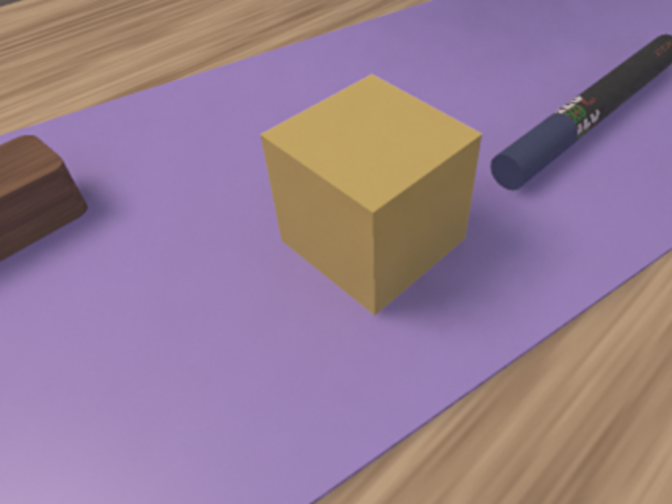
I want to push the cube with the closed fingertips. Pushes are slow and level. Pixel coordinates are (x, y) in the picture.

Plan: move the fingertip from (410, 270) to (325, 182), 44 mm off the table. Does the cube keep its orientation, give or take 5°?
No
